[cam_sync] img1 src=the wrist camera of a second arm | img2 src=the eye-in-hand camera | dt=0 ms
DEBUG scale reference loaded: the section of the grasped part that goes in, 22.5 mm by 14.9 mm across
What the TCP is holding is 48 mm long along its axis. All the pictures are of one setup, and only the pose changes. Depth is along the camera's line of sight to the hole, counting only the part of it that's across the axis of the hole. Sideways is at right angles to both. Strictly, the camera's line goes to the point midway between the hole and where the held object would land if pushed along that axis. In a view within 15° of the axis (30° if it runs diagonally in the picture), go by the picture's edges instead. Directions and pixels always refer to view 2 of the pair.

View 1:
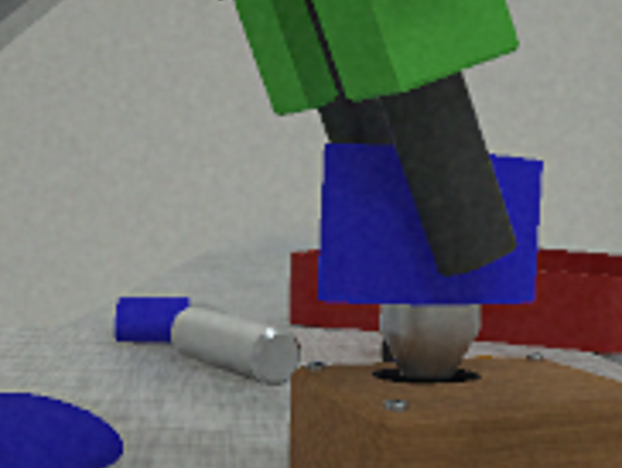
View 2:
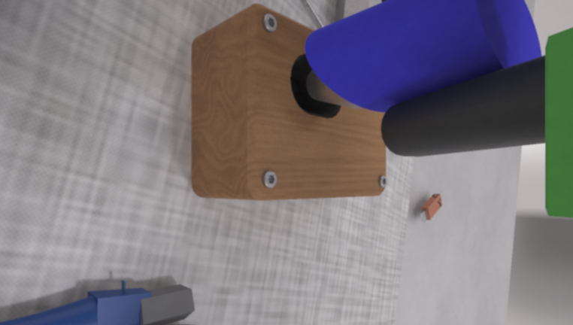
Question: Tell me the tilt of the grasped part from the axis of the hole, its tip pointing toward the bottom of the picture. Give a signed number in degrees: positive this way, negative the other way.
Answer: 0

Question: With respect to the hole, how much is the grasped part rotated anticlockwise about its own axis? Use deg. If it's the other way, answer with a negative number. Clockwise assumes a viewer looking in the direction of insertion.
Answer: 0

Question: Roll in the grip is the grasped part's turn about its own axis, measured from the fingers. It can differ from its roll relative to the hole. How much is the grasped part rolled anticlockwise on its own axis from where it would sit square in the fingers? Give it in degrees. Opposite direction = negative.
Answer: 0

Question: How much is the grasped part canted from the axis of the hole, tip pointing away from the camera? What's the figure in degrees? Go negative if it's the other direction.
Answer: 0

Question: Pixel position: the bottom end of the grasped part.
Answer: [319, 87]

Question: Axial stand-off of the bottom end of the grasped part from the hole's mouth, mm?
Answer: 0.1 mm

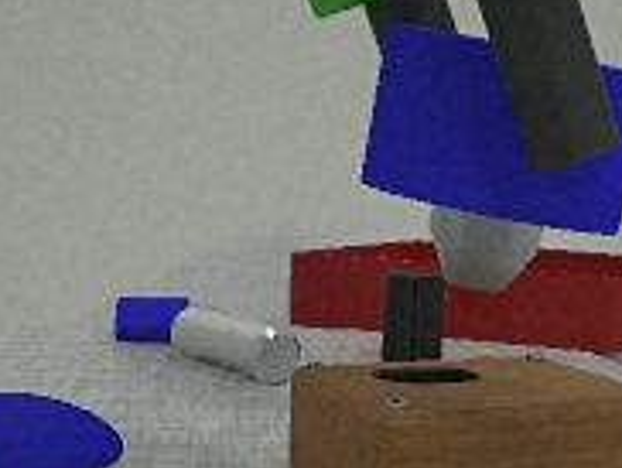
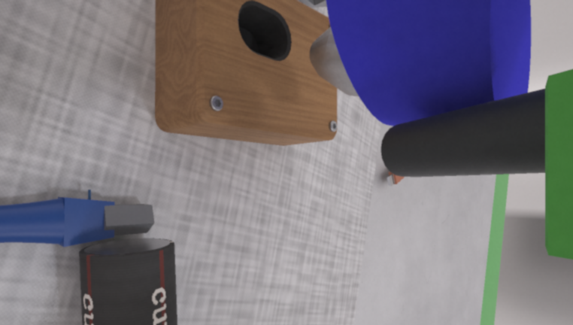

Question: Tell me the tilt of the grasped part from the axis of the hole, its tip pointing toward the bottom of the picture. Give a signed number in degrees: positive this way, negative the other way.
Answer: -13

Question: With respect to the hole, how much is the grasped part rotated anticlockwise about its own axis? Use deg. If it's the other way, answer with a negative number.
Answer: -30

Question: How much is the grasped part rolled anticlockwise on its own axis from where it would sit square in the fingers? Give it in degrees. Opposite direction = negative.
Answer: -30

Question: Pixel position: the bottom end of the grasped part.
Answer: [321, 58]

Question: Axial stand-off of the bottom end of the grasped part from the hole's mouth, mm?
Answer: 21.7 mm
